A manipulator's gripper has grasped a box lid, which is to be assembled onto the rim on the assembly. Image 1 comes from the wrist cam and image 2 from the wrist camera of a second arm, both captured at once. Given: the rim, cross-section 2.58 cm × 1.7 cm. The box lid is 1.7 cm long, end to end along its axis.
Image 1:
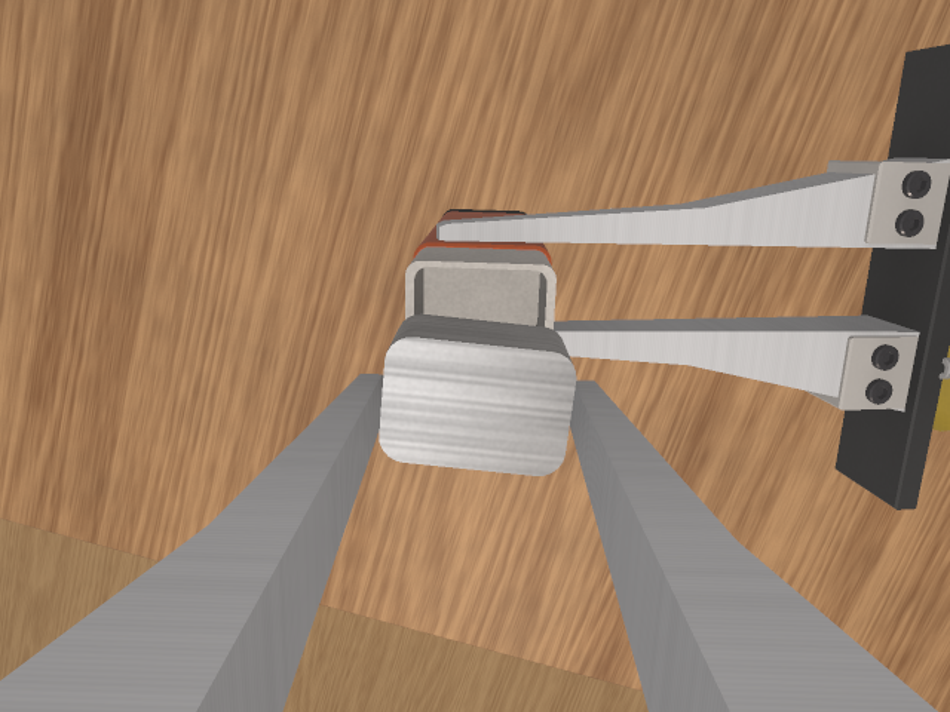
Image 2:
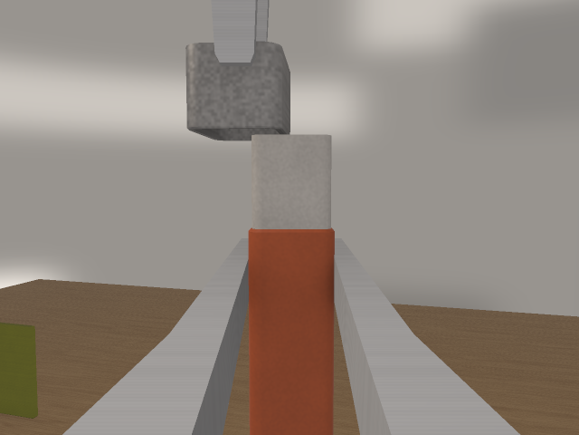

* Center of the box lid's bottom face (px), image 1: (477, 376)
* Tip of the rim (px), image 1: (479, 311)
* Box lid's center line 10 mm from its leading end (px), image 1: (476, 394)
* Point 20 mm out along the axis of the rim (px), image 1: (477, 340)
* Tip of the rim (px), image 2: (291, 140)
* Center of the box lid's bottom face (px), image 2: (243, 135)
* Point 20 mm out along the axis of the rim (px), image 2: (291, 53)
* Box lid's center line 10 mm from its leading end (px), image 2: (243, 91)
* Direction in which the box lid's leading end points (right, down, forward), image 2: [0.00, 1.00, 0.08]
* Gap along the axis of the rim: 1 mm
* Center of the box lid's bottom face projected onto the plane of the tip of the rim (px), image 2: (243, 140)
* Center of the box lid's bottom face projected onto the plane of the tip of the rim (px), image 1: (477, 374)
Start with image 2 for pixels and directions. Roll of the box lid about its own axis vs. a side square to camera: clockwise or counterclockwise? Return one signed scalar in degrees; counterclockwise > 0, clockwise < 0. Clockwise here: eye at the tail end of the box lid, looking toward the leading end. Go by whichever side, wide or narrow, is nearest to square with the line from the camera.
-10
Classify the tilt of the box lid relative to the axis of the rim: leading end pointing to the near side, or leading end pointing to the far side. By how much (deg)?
1° to the far side
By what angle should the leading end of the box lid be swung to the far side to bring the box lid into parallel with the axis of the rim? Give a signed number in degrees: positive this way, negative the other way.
-1
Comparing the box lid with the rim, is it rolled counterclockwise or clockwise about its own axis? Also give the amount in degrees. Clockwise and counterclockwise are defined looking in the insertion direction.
4° clockwise
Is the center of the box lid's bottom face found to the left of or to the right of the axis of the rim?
Left
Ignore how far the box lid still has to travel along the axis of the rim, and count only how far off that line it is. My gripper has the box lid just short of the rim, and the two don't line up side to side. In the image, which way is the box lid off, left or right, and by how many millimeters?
Left, 11 mm
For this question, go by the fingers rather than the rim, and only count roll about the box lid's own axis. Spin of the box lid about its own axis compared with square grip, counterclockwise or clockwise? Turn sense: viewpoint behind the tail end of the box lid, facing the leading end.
Clockwise
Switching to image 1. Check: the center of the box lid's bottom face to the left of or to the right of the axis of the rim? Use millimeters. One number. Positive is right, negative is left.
0
